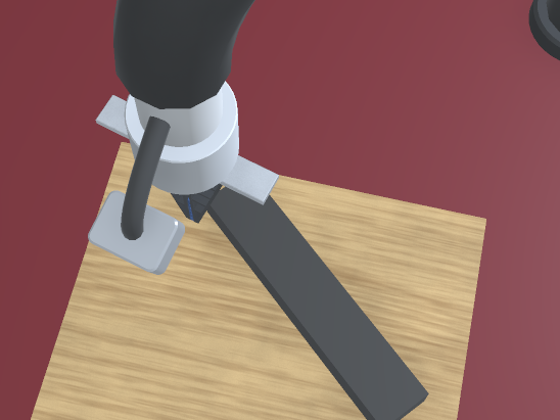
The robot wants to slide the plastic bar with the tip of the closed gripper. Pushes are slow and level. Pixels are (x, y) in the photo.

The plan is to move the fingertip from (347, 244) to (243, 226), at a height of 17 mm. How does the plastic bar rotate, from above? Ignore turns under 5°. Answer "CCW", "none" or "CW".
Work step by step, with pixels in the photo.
In the photo, it goes mostly left.
The center of mass is at (312, 297).
The push's line passes above the center of mass.
Pushing left, above the center of mass, turns it counterclockwise.
Answer: CCW
